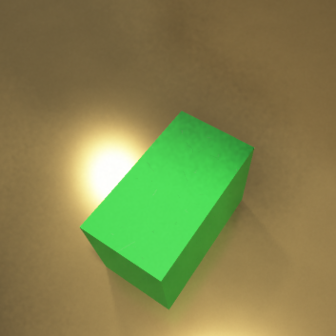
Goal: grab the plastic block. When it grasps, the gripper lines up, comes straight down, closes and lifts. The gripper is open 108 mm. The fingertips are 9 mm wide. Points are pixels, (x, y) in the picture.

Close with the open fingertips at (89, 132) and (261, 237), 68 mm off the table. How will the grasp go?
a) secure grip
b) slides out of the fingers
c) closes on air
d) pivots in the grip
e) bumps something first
c
